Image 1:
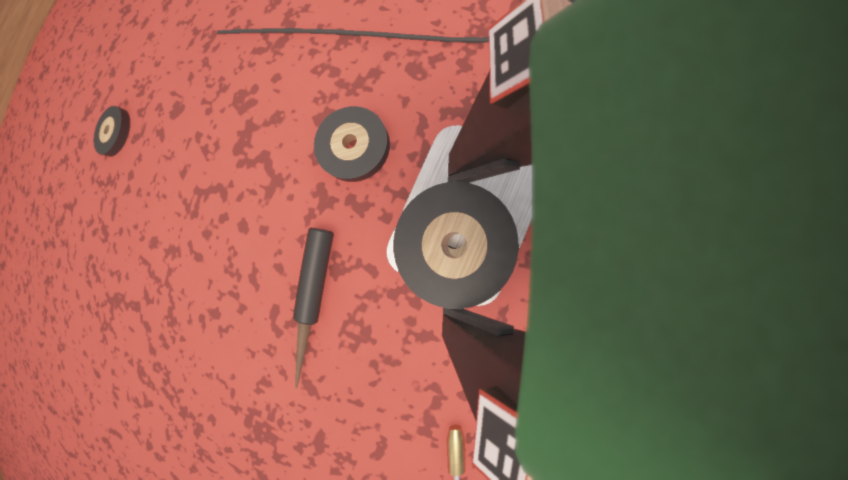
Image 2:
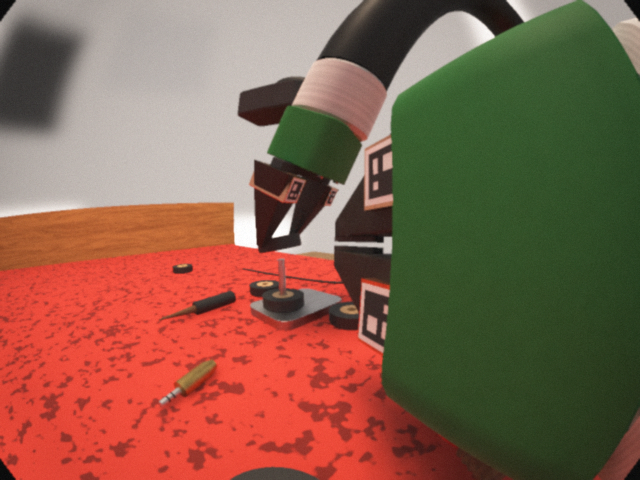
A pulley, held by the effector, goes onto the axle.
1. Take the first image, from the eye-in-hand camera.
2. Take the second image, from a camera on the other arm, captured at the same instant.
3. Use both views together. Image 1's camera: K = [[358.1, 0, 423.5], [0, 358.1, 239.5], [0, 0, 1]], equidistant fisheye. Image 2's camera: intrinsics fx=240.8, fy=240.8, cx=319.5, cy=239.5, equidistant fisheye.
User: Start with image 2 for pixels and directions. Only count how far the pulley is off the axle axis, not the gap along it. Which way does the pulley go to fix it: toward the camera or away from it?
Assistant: Away from the camera, 2.3 mm.
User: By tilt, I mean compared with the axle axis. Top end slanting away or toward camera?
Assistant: away
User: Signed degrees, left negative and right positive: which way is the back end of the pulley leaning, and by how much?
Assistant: -9°
